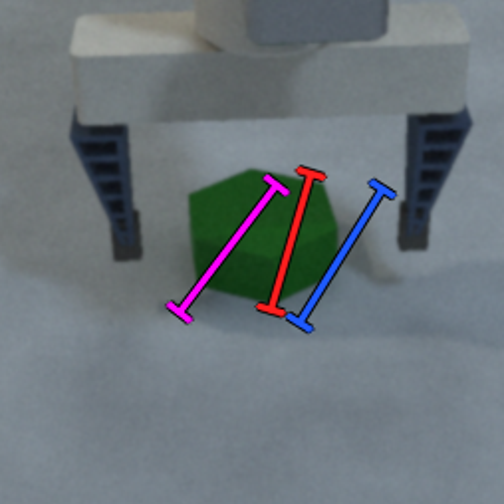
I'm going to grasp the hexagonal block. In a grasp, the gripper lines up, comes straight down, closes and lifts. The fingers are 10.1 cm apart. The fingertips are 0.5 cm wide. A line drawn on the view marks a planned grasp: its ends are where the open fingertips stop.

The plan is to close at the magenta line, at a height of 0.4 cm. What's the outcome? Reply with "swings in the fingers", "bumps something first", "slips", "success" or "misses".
success
